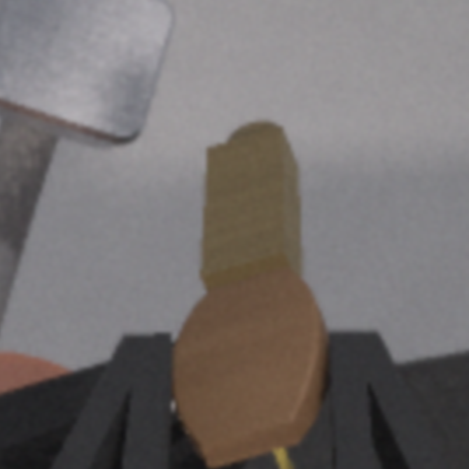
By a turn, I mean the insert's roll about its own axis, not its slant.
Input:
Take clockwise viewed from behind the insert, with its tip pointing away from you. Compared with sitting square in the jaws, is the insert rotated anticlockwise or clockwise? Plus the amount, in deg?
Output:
18 degrees anticlockwise
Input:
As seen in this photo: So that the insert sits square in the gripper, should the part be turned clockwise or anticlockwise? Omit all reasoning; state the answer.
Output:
Clockwise
